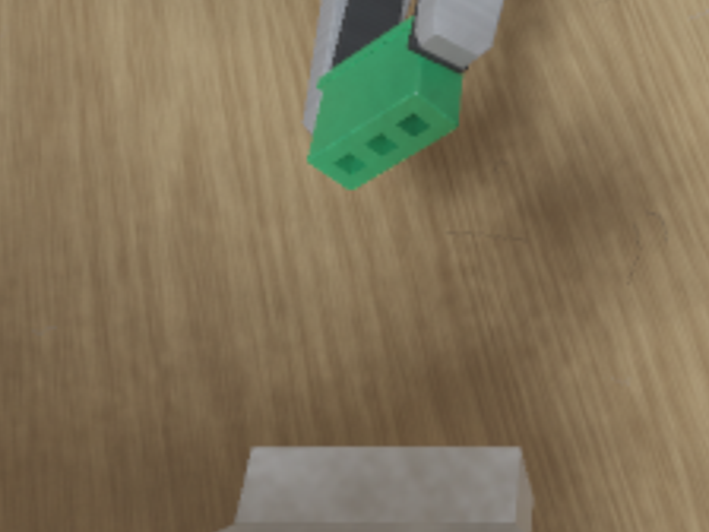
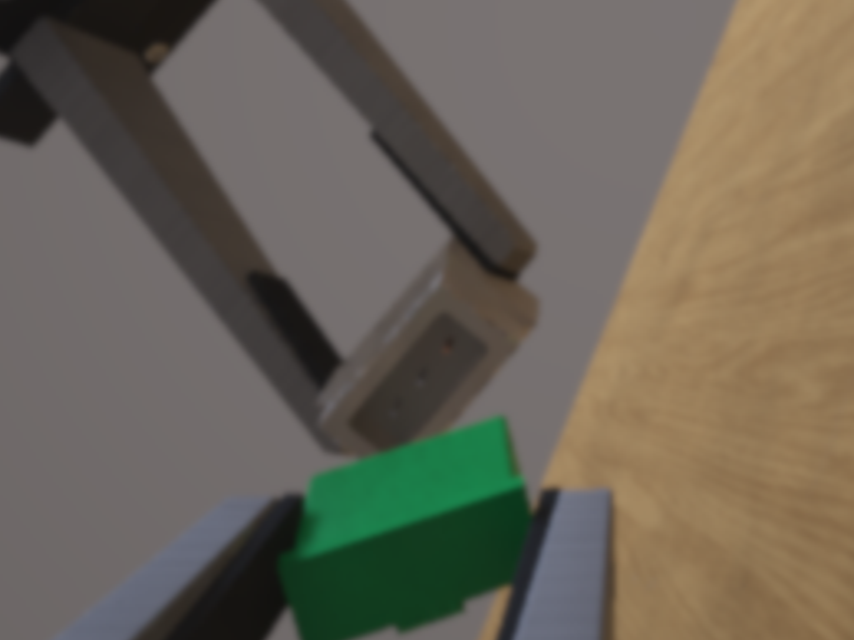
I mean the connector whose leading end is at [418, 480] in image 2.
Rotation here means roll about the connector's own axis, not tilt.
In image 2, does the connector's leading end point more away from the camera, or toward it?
away
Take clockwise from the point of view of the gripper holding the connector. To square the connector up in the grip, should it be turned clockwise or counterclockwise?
clockwise
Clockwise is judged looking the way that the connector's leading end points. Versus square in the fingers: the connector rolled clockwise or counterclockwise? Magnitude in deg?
12° counterclockwise
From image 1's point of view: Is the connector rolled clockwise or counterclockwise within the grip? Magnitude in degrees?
12° clockwise
